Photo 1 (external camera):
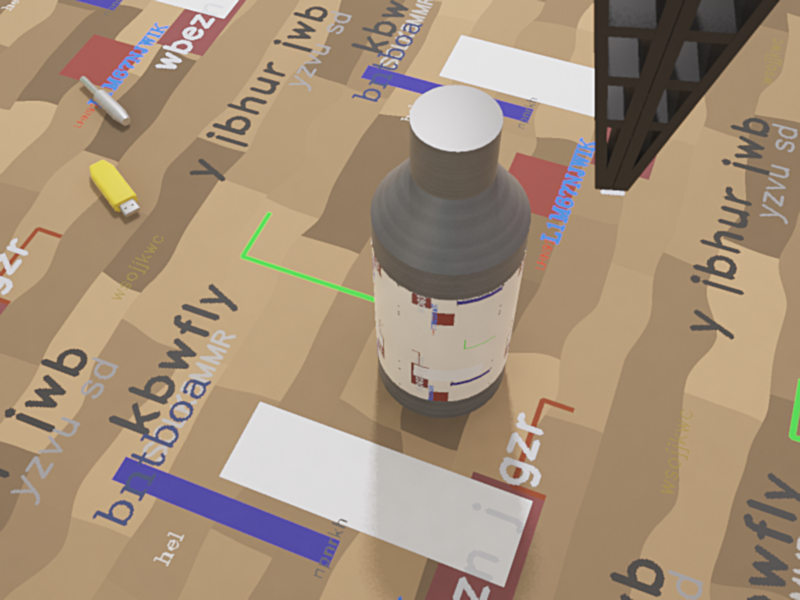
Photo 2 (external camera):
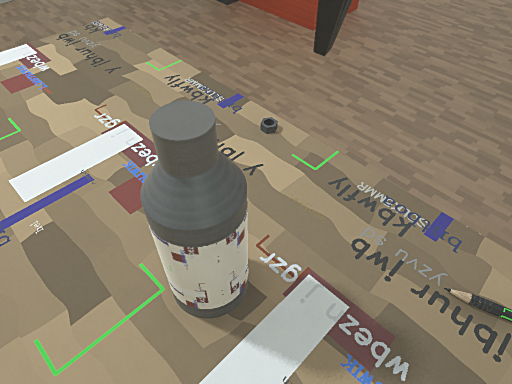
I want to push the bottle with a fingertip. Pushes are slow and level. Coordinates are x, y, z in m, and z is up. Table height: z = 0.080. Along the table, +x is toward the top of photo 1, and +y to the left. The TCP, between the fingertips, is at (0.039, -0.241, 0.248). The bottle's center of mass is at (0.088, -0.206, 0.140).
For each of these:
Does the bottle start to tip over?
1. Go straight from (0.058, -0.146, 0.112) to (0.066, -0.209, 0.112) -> No
